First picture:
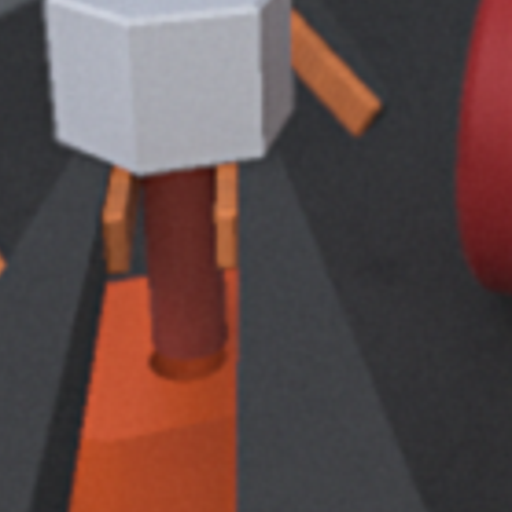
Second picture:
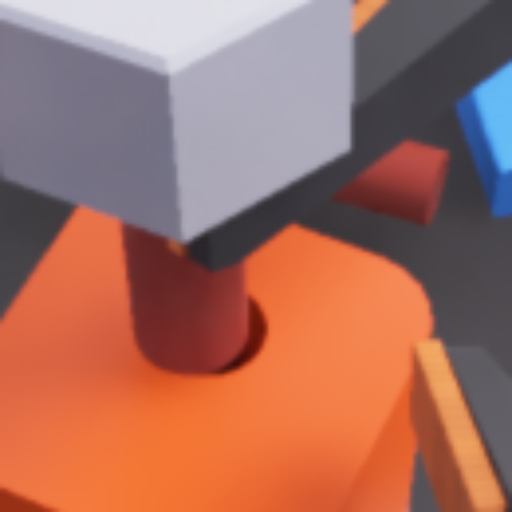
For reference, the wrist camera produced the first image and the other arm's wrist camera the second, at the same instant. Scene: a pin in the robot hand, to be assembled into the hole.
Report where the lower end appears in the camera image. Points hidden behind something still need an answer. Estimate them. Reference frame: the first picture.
x=189, y=338
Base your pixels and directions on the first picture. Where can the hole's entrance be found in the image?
x=187, y=358
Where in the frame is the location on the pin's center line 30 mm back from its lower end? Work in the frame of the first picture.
x=173, y=34
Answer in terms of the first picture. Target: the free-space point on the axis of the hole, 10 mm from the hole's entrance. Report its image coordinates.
x=179, y=265
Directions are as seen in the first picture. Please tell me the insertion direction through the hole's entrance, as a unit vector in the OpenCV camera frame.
[0.04, 0.92, 0.39]
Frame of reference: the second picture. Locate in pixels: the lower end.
x=190, y=327
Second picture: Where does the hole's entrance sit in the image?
x=208, y=328
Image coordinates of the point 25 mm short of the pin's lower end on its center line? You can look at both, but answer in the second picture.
x=166, y=46
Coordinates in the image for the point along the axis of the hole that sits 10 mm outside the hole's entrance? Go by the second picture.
x=207, y=227
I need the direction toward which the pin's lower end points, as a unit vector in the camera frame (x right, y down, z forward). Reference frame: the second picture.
[0.05, 0.58, 0.81]
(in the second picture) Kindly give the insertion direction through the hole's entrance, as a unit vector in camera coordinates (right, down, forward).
[0.01, 0.59, 0.81]
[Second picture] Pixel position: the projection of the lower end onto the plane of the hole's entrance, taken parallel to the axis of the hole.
x=191, y=339
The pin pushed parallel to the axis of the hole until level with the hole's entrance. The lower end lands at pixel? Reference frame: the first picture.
x=190, y=349
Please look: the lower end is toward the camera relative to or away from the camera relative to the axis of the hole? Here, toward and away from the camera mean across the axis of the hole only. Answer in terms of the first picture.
away
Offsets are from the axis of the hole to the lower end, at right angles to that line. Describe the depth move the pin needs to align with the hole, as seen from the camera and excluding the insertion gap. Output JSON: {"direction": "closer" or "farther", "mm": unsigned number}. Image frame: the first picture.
{"direction": "closer", "mm": 1.3}
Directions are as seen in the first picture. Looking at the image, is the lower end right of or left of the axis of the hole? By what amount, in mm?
right, 0.4 mm
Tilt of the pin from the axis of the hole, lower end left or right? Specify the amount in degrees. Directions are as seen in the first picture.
left, 1 degree
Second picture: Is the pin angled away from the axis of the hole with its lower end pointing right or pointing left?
right
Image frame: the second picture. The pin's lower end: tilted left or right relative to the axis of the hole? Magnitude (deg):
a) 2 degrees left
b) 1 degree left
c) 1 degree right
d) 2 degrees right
d
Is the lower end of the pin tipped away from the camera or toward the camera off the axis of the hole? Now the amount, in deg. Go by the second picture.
0 degrees
